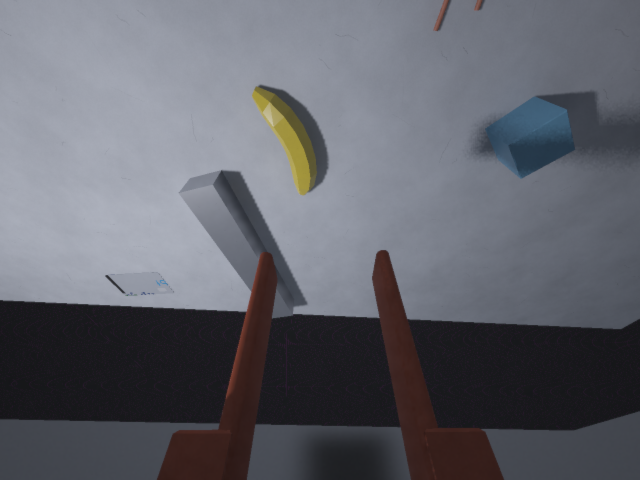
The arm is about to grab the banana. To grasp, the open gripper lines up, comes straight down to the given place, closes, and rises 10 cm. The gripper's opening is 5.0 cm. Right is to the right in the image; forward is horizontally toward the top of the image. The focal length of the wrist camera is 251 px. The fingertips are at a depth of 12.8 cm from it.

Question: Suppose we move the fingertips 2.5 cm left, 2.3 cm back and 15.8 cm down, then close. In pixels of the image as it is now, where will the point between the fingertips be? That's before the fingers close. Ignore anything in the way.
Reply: (297, 165)

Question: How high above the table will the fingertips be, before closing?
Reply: 0.6 cm

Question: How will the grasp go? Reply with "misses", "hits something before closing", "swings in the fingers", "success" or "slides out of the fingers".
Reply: success

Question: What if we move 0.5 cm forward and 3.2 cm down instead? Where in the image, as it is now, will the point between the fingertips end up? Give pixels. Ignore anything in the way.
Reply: (323, 220)

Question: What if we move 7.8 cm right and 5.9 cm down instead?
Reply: (438, 201)

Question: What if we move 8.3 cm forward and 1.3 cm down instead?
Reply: (326, 66)

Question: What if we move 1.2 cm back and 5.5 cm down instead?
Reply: (323, 217)

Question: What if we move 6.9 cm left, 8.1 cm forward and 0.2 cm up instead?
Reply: (86, 82)

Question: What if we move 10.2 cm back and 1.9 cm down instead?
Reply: (322, 329)

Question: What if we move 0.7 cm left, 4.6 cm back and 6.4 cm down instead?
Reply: (314, 245)

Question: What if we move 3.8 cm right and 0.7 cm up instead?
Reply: (402, 277)
